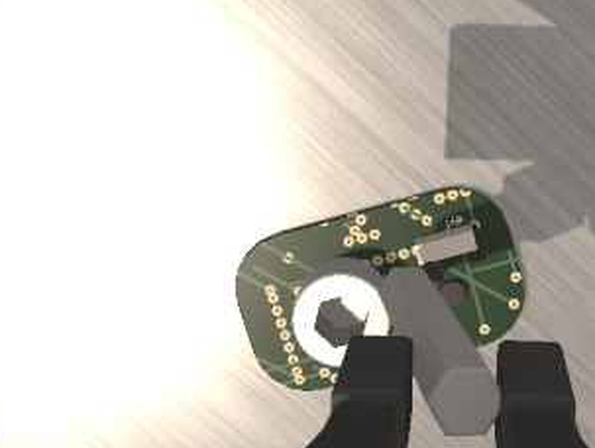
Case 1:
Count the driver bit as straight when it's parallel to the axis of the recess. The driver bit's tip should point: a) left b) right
b

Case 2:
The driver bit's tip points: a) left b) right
a

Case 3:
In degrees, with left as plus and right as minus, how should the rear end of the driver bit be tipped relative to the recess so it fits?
+6.9°

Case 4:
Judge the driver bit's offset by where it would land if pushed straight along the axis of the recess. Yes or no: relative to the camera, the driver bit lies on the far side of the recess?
No

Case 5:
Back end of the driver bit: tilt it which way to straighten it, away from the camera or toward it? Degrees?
Away from the camera, 2.4°

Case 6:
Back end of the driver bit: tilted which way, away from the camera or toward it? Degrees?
Toward the camera, 2.4°

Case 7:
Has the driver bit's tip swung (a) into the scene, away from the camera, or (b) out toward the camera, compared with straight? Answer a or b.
a

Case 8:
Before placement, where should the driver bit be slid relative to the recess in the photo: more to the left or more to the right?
It should be slid more to the left.

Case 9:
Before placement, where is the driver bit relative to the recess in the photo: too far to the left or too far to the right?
It's too far to the right.

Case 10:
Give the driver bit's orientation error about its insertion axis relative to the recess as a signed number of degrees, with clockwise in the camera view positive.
17.0°

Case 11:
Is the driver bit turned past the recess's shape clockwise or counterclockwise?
clockwise

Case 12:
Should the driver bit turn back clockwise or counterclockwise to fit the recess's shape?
counterclockwise
